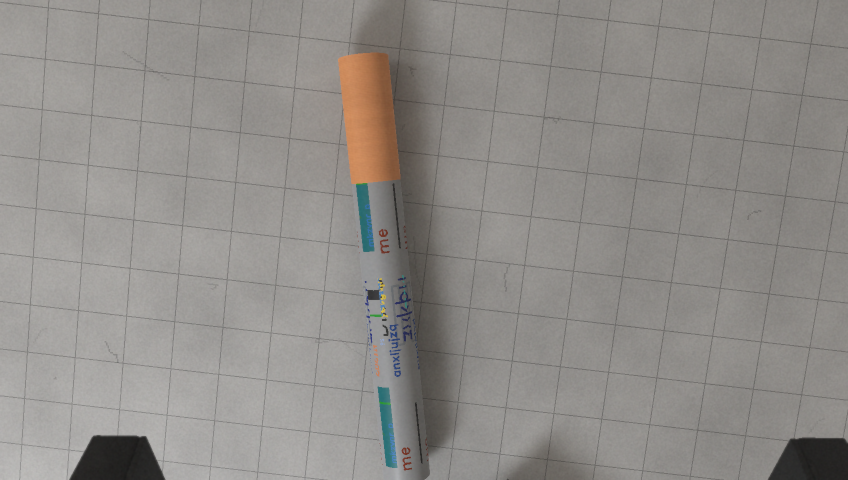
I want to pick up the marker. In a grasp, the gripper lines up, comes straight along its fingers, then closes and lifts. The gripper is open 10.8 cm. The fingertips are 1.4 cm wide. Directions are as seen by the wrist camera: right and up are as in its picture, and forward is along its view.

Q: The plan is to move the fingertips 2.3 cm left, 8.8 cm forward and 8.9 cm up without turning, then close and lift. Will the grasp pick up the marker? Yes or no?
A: No

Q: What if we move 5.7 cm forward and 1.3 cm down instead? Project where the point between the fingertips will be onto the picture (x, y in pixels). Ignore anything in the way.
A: (452, 442)

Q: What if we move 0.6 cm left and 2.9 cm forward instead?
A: (429, 418)

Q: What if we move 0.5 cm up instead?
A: (465, 430)

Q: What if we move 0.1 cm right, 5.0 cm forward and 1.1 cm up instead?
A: (456, 351)
